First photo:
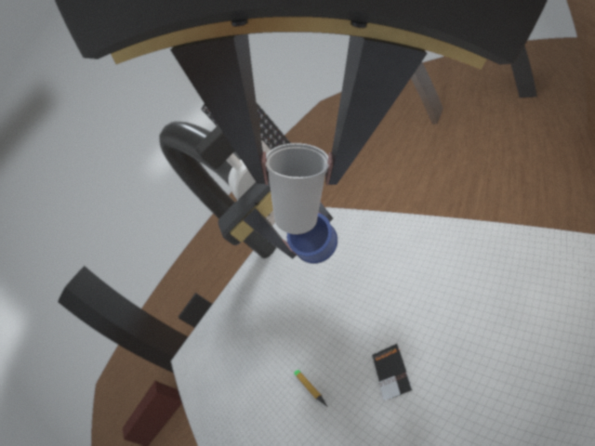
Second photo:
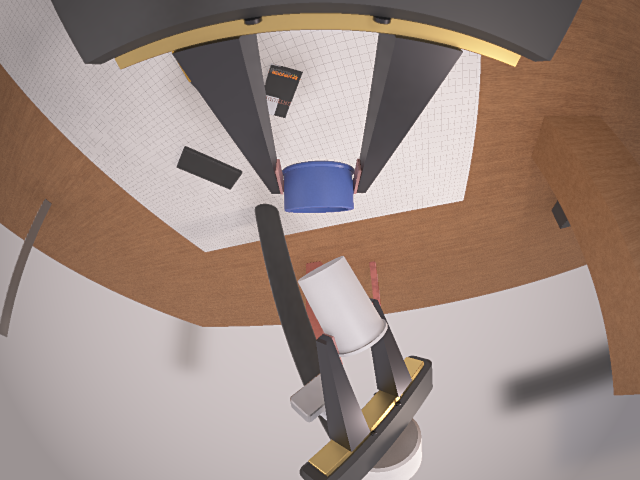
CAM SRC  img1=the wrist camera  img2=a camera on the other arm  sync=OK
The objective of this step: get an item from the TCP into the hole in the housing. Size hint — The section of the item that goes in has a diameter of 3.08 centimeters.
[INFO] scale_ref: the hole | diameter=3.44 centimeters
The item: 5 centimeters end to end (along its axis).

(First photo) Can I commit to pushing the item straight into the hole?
No. Tilt the item's back end 19° left and 19° down in the image, pivoting on its tip. Then guide it straight in.
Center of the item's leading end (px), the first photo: (295, 217)
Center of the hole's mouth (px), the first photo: (308, 233)
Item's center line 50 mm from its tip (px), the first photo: (297, 159)
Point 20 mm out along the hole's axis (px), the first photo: (301, 224)
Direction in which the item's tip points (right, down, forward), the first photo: [-0.02, 0.67, 0.74]
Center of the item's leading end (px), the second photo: (320, 268)
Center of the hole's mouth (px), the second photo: (319, 210)
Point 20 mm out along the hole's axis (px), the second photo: (320, 244)
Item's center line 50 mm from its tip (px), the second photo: (359, 338)
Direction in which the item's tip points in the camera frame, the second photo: [-0.48, -0.88, 0.01]
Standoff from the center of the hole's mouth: 34.0 mm
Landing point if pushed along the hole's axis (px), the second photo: (318, 210)
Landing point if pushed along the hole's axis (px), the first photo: (308, 233)
